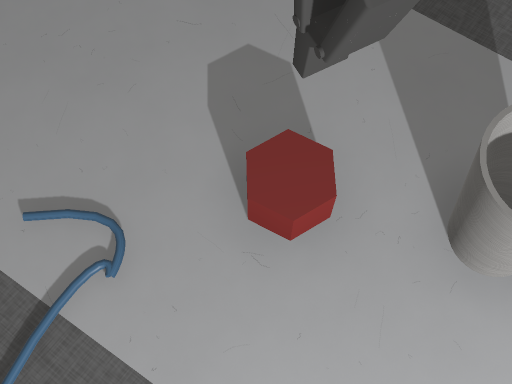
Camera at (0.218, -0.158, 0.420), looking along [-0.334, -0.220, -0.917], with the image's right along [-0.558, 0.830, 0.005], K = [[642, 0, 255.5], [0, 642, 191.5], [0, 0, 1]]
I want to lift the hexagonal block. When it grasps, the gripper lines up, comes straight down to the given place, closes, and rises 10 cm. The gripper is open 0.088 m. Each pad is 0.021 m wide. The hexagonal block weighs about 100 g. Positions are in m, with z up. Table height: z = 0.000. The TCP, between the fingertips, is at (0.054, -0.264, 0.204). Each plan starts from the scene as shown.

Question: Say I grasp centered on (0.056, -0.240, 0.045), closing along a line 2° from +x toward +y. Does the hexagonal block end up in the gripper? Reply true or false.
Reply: false

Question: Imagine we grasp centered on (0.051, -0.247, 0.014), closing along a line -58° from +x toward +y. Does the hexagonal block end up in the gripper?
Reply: Yes.

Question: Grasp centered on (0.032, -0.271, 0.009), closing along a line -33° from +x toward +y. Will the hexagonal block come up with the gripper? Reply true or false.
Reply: false

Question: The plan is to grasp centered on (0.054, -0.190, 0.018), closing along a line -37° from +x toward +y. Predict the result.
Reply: A finger hits the cup on the way in.

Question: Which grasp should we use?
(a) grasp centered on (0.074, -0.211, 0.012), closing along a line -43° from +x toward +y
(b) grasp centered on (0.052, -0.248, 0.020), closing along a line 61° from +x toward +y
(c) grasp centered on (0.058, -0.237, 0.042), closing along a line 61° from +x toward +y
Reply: (b)

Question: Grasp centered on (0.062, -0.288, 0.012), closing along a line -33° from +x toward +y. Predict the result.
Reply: A finger hits the hexagonal block on the way in.

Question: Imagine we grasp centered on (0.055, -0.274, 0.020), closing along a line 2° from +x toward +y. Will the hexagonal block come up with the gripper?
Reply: No.
